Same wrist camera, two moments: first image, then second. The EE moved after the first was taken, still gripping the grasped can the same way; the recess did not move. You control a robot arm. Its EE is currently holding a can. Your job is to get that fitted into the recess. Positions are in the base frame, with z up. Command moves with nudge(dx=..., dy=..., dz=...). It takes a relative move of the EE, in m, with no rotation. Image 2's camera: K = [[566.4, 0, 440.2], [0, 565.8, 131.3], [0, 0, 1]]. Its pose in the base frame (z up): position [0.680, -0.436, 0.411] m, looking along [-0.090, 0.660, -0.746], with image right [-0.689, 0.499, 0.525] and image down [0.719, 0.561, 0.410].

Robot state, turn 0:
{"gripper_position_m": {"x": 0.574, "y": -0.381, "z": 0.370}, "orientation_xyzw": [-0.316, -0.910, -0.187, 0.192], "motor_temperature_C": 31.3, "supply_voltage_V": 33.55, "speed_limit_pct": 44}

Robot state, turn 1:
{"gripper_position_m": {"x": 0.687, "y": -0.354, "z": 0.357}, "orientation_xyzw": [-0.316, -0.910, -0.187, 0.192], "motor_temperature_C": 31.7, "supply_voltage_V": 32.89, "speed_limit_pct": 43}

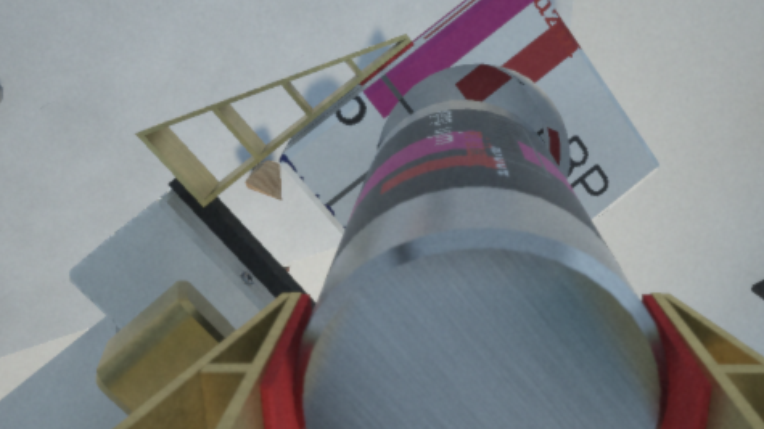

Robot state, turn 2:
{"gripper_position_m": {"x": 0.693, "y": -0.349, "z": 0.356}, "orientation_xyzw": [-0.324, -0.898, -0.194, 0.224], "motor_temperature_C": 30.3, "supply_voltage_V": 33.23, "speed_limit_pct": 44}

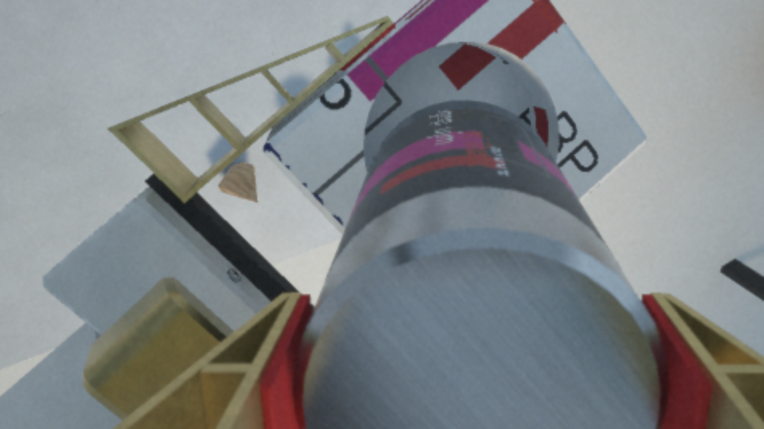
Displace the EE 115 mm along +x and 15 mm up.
nudge(dx=0.115, dy=0.000, dz=0.015)

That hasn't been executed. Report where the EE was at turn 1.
{"x": 0.687, "y": -0.354, "z": 0.357}
